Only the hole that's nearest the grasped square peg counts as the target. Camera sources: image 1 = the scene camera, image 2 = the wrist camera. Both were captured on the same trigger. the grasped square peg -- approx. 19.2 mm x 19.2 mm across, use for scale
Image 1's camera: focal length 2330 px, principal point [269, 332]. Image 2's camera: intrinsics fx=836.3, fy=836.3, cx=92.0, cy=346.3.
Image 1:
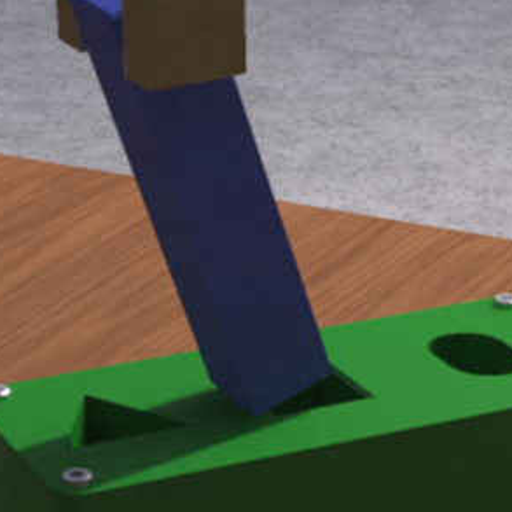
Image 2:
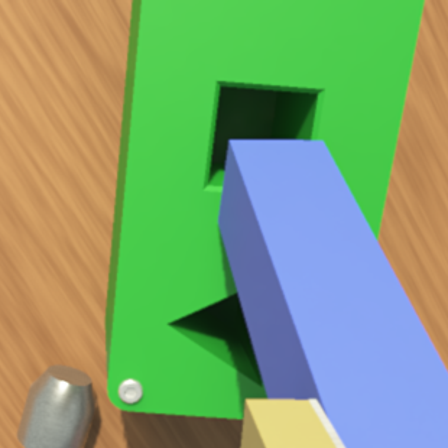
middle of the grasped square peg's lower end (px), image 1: [272, 379]
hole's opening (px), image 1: [302, 386]
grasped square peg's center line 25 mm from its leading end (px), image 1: [237, 281]
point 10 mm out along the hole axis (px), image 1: [302, 342]
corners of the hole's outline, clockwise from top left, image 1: [235, 377], [323, 361], [369, 396], [279, 413]
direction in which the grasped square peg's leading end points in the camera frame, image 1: [0.28, 0.80, 0.54]
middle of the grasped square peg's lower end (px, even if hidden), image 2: [267, 180]
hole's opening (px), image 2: [262, 141]
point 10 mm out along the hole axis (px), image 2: [272, 146]
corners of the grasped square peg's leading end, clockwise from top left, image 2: [232, 141], [317, 142], [300, 216], [221, 216]
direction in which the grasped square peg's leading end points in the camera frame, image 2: [-0.04, -0.65, 0.76]
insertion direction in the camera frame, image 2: [0.00, -0.34, 0.94]
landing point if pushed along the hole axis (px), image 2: [264, 177]
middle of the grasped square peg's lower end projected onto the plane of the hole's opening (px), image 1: [272, 395]
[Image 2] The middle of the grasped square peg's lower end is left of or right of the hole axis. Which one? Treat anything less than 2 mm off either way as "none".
none
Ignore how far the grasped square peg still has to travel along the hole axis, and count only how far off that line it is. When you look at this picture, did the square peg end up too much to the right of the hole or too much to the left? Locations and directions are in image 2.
right
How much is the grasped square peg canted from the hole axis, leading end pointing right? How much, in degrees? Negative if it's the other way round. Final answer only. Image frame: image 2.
-2
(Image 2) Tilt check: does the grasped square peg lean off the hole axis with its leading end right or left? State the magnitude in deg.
2 degrees left
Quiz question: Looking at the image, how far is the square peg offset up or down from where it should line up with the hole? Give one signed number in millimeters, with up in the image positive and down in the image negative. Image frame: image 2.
-7.7 mm
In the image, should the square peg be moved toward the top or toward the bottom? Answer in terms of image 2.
Top
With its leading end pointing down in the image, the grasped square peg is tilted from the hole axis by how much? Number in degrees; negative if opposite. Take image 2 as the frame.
-20
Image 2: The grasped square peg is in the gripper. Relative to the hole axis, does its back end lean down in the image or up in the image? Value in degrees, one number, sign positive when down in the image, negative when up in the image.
20
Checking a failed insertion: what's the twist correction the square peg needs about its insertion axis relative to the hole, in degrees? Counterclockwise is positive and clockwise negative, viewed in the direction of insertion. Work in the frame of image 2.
-3°
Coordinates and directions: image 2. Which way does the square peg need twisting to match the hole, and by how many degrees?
Clockwise, 3°
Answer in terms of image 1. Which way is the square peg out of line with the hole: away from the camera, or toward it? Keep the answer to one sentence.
It is out of line toward the camera.
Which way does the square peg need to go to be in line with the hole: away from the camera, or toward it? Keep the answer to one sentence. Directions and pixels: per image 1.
It needs to go away from the camera.
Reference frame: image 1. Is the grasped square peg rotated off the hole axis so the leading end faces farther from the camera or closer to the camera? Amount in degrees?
13 degrees farther
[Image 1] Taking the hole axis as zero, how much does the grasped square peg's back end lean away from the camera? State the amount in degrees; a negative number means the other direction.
-13
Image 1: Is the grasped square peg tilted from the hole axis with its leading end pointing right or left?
right
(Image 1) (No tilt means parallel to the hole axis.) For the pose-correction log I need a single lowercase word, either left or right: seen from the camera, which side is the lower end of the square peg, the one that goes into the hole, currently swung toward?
right
